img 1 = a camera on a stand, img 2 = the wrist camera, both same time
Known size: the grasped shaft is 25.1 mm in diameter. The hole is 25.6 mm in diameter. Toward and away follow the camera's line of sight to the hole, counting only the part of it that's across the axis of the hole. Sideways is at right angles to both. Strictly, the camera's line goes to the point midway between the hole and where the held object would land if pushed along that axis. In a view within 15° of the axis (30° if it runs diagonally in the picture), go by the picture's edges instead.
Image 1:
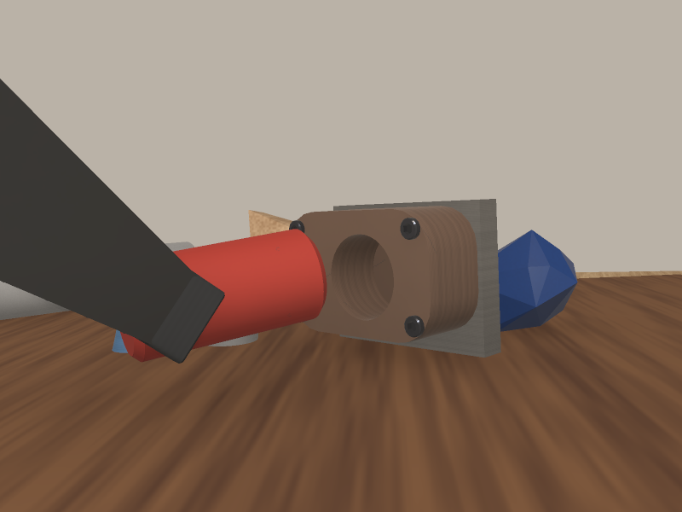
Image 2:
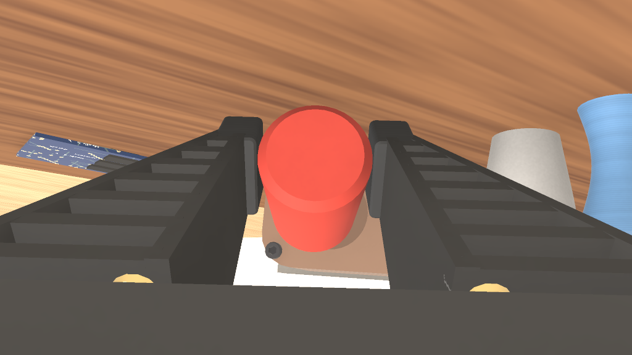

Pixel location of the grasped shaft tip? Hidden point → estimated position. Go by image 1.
[308, 272]
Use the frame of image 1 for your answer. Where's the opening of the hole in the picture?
[361, 277]
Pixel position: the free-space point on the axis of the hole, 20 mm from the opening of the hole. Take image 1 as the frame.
[310, 285]
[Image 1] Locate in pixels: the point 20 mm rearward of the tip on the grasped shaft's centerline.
[240, 287]
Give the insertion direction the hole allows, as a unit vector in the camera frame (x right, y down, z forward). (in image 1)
[0.72, -0.09, 0.69]
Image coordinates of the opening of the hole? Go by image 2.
[331, 212]
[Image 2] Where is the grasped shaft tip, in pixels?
[313, 213]
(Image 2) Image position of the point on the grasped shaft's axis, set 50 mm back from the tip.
[315, 154]
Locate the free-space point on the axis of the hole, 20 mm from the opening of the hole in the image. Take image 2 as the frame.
[315, 202]
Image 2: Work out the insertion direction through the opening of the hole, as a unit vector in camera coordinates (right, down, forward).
[0.29, 0.23, 0.93]
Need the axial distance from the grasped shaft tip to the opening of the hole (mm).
20.6 mm
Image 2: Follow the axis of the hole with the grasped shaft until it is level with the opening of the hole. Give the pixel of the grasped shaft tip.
[330, 222]
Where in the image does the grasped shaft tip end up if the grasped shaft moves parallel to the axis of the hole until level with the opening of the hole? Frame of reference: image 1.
[360, 265]
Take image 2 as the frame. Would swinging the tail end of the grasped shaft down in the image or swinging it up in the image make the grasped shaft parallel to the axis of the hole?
Down
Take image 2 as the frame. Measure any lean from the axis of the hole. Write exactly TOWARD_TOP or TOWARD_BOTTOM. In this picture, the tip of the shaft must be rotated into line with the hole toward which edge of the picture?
TOWARD_TOP
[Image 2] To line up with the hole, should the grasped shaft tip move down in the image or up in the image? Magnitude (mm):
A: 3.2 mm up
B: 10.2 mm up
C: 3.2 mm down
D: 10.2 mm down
A
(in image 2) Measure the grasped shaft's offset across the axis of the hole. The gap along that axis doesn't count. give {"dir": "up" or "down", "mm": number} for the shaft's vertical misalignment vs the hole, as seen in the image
{"dir": "down", "mm": 3.2}
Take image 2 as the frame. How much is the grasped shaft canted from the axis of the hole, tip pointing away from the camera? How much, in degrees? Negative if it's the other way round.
12
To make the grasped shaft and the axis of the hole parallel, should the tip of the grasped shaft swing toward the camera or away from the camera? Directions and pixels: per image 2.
Toward
